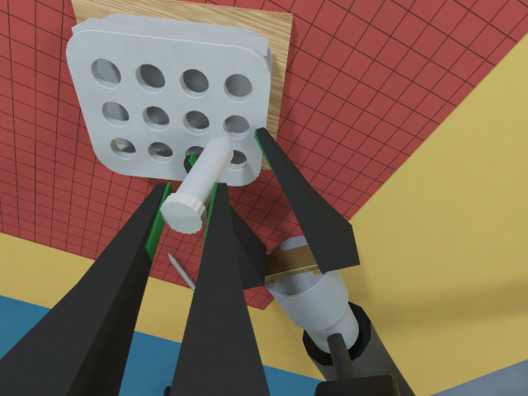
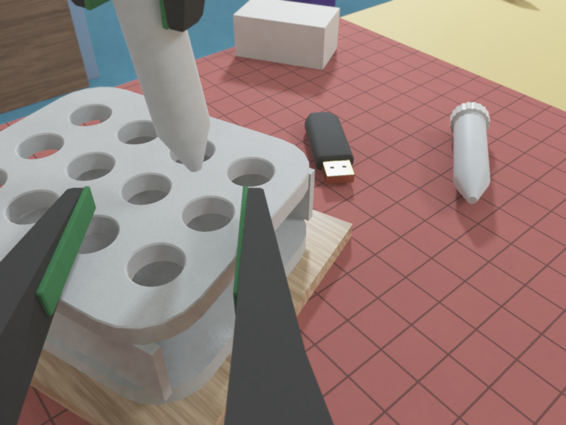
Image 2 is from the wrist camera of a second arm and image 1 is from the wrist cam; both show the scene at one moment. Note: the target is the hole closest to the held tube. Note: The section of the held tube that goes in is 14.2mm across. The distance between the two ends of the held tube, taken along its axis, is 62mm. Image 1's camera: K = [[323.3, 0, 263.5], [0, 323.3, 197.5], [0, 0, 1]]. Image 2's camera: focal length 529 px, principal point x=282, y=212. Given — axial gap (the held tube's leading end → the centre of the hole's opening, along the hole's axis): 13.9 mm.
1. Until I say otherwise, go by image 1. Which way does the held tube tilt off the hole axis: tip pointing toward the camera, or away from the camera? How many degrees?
Toward, 3 deg
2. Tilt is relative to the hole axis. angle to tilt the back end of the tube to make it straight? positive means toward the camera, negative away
+3°
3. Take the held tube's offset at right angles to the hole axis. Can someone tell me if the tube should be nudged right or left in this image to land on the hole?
It should be nudged right.
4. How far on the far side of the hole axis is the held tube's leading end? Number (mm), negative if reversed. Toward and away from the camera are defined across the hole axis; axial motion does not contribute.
0
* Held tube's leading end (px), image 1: x=227, y=138
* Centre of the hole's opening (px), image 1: x=236, y=127
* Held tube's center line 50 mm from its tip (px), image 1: x=192, y=198
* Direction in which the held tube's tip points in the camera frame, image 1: [0.21, -0.64, 0.74]
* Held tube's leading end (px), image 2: x=195, y=168
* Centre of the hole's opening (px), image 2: x=207, y=212
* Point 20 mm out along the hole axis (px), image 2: x=200, y=155
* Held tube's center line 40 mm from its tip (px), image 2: x=152, y=20
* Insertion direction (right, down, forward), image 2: [0.00, 0.75, 0.66]
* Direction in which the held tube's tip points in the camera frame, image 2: [0.15, 0.79, 0.60]
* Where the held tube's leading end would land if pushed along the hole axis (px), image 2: x=200, y=207
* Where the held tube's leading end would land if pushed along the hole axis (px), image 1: x=230, y=125
